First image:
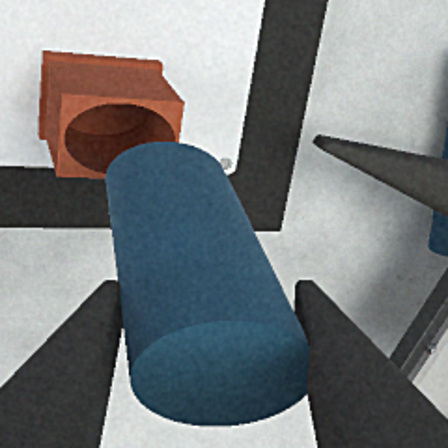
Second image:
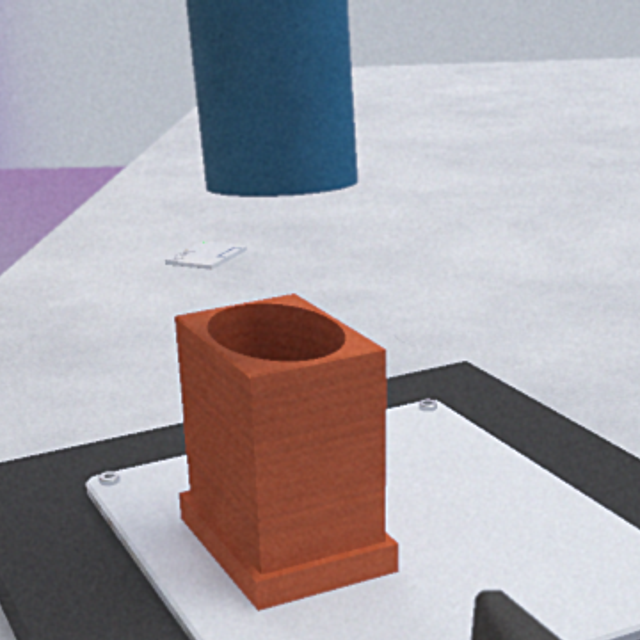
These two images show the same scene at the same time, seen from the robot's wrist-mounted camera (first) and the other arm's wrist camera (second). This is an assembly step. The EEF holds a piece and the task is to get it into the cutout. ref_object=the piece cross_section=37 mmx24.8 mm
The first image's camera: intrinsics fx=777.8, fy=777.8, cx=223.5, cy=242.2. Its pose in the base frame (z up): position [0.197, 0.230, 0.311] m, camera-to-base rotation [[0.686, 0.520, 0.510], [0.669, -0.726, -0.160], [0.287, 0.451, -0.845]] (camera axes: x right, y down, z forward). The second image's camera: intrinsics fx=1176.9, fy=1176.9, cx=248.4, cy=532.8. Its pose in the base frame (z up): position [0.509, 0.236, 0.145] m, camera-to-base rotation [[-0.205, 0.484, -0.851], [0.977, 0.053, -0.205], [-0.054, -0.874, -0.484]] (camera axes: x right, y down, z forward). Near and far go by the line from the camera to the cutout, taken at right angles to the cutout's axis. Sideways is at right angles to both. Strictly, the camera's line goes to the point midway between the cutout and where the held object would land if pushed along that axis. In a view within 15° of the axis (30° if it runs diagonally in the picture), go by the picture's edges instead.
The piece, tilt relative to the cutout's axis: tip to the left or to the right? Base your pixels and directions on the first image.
Right
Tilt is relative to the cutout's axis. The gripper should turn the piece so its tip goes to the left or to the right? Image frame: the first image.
So the tip goes to the left.
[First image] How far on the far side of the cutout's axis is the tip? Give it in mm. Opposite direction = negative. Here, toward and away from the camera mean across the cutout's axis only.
6
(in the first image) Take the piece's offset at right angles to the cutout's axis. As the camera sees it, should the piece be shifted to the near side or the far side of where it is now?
the near side
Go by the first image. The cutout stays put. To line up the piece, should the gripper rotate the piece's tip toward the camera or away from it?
Rotate the tip 4° toward the camera.
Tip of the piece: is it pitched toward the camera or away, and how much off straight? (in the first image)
Away, 4°
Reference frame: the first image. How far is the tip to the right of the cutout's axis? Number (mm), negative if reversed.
7
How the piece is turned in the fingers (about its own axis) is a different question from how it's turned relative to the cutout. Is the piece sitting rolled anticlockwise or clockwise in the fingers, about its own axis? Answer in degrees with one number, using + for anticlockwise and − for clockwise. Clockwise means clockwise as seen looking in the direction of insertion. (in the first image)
-7
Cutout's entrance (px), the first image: (120, 139)
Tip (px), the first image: (166, 180)
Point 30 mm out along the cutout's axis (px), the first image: (138, 173)
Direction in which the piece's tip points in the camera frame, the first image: [-0.18, -0.45, 0.88]
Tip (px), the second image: (280, 184)
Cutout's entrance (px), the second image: (274, 330)
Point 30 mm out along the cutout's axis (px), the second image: (268, 177)
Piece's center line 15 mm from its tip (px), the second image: (272, 96)
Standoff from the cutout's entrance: 30 mm
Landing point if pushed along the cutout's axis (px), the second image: (286, 345)
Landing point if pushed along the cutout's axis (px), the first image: (146, 145)
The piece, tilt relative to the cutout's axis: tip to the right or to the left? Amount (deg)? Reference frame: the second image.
3° right
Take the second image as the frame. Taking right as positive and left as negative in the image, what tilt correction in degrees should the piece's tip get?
-3°
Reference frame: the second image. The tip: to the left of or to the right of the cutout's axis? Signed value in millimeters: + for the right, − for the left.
2
